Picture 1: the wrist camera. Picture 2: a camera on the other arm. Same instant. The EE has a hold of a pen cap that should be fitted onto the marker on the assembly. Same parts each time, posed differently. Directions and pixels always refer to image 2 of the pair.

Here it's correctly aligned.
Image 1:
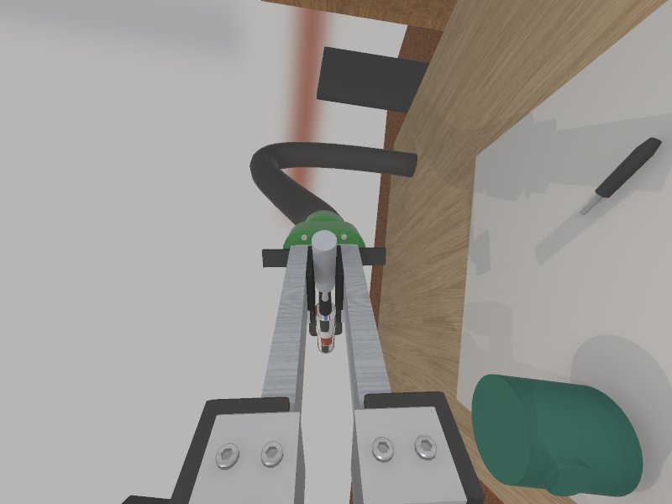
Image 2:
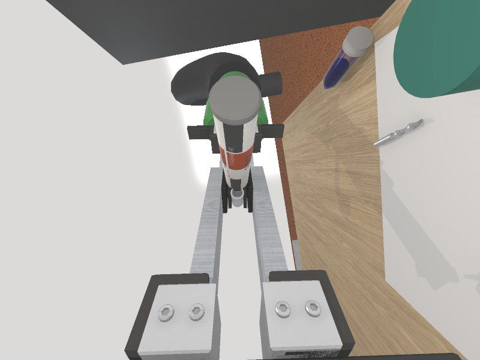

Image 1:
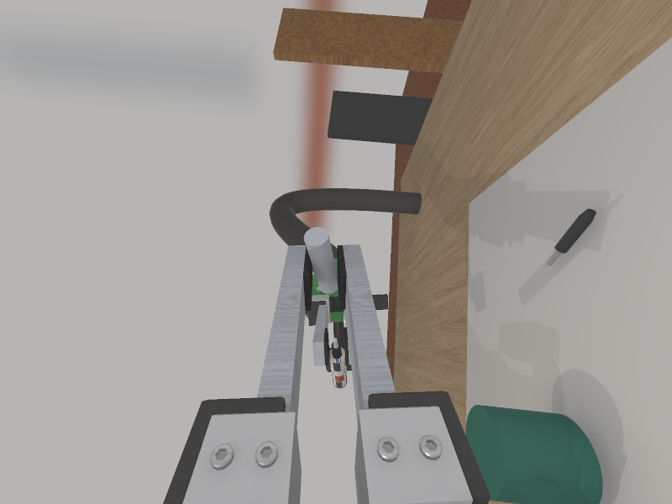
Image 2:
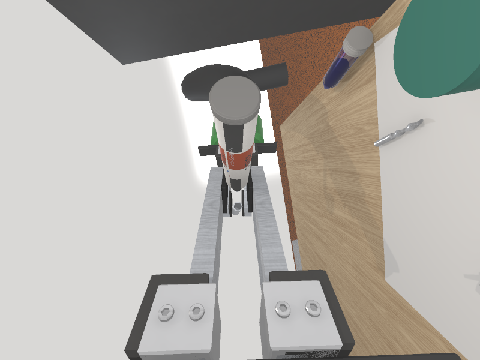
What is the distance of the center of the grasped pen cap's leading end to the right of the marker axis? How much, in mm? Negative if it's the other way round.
0.2
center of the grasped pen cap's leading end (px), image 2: [237, 206]
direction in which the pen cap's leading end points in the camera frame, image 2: [0.09, -0.28, -0.96]
